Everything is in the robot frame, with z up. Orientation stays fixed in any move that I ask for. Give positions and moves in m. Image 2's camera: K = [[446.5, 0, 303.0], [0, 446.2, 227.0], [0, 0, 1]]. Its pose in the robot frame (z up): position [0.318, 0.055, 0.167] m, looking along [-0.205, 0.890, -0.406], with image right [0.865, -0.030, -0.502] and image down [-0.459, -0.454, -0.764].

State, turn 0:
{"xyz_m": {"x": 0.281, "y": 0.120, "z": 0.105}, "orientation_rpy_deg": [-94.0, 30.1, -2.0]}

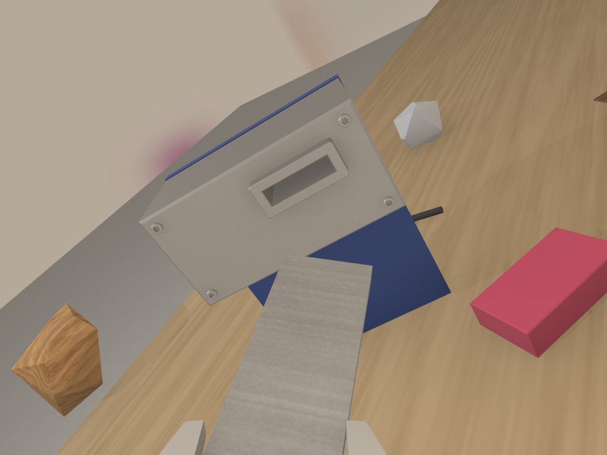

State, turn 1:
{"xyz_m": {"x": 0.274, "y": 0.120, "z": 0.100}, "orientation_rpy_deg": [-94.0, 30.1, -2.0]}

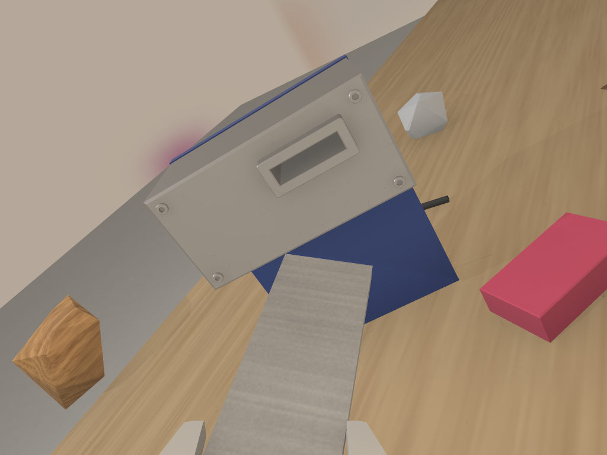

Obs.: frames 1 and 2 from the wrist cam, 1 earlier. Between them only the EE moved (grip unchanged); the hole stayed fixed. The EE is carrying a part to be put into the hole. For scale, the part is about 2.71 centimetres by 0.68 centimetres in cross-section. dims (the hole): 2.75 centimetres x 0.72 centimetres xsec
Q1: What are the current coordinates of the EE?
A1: {"x": 0.274, "y": 0.120, "z": 0.100}
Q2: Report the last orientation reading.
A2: [-94.0, 30.1, -2.0]
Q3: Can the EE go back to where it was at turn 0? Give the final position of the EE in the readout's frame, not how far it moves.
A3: {"x": 0.281, "y": 0.120, "z": 0.105}
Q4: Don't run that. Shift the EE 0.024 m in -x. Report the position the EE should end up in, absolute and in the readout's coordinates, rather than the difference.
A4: {"x": 0.250, "y": 0.120, "z": 0.100}
